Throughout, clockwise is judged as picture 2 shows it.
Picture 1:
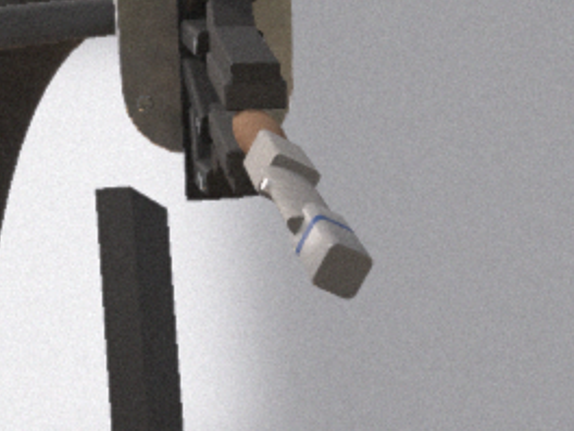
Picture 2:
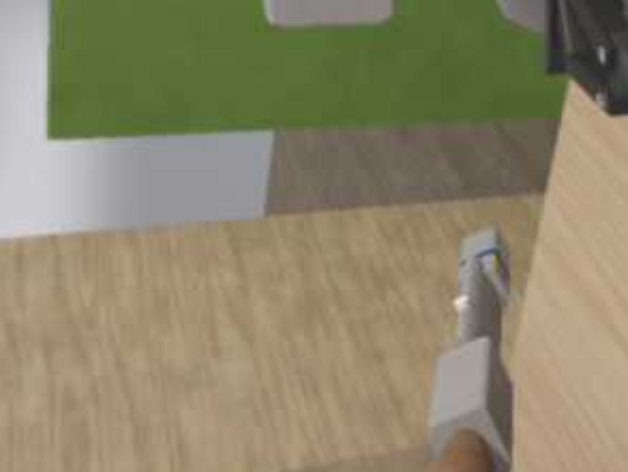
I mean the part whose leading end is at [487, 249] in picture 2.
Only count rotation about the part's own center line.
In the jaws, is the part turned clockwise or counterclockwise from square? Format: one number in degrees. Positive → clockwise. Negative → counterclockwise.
-28.9

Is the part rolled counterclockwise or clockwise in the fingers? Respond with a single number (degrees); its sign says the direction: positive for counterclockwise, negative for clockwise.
28.9

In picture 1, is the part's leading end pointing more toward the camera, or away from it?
toward
